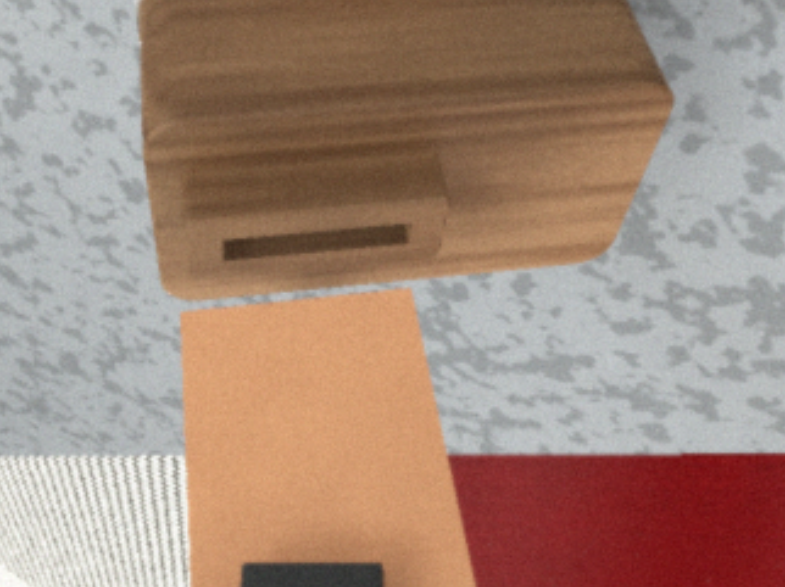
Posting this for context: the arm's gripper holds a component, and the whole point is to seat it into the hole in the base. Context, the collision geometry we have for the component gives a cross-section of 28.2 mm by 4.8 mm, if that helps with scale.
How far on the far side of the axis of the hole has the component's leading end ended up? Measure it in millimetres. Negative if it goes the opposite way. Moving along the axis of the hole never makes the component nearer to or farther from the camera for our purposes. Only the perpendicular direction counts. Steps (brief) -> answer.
Tip at (296, 309), hole at (317, 242)
Gap along the axis ≈ 23.2 mm
Pushed straight in, it lands at (276, 161)
Its miss has a component of 85.9 px closer to the camera
Scale that way ≈ 3.97 px/mm
Offset = 85.9 / 3.97 = 21.6 mm
=> -21.6
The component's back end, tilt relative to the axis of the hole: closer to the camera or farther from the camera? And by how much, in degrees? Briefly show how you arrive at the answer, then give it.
If it were straight, the component would be seen about 60° from end-on
It's seen about 59° from end-on
Its back end leans 60 - 59 = 1° closer to the camera, so its tip points farther from the camera
=> closer, 1°
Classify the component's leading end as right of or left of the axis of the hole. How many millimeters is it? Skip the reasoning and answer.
left, 4.2 mm
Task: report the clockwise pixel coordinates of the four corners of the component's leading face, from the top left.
(180, 310), (410, 286), (408, 307), (183, 331)
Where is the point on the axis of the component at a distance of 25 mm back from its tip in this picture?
(322, 513)
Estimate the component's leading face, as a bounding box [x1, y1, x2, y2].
[180, 286, 410, 331]
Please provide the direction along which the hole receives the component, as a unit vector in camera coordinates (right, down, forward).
[-0.13, -0.73, 0.67]
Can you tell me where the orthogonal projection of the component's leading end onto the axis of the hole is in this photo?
(340, 382)
